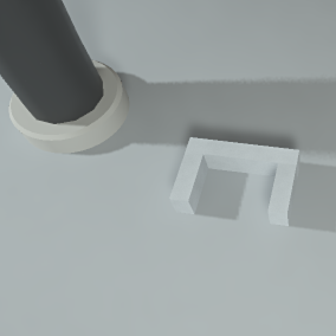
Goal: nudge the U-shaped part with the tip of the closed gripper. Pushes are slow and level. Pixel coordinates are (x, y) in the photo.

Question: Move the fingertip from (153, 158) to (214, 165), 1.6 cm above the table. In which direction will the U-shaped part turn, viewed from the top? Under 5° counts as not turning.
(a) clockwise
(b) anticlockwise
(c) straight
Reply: c
